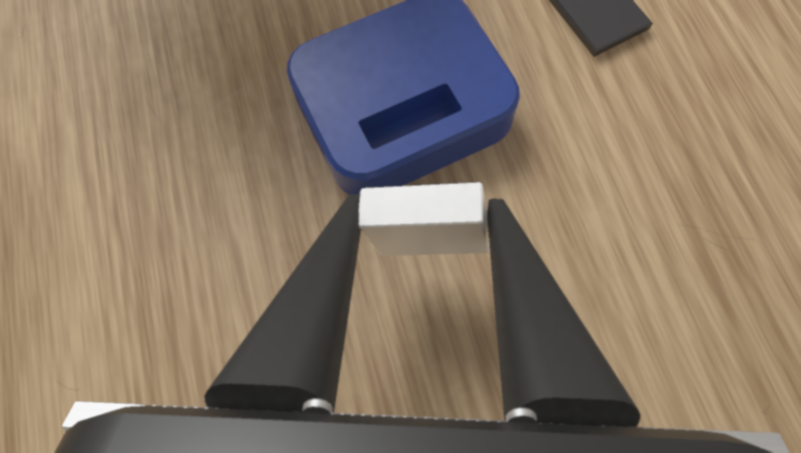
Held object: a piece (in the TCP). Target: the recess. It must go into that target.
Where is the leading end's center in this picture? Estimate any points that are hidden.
(433, 236)
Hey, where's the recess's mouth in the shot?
(410, 115)
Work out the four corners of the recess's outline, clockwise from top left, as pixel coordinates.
(356, 121), (446, 82), (463, 109), (372, 150)
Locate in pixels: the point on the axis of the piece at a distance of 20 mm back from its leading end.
(421, 210)
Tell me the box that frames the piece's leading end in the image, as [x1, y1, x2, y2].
[381, 218, 487, 254]
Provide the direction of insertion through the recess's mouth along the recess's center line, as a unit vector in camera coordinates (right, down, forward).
[0.03, 0.34, 0.94]
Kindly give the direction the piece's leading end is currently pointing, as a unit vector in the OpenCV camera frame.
[0.21, 0.37, 0.91]
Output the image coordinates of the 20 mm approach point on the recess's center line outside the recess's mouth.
(409, 80)
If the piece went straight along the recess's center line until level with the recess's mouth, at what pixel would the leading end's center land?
(433, 241)
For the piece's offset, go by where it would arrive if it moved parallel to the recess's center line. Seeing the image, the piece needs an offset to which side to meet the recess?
The left
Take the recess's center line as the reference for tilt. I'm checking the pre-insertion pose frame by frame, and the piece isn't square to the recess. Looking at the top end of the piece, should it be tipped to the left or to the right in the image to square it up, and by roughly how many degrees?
To the right, about 11°
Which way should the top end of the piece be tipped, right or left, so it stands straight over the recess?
It should be tipped right.
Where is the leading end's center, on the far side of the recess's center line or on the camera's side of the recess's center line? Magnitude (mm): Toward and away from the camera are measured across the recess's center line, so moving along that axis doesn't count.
Camera's side, 43.9 mm
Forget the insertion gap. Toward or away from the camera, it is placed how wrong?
Too much toward the camera
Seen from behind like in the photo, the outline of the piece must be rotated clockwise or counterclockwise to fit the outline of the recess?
counterclockwise
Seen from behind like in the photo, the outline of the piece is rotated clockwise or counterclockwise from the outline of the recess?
clockwise
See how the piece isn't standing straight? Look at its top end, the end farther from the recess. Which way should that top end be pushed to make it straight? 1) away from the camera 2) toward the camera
2
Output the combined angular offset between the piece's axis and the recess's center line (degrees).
11°
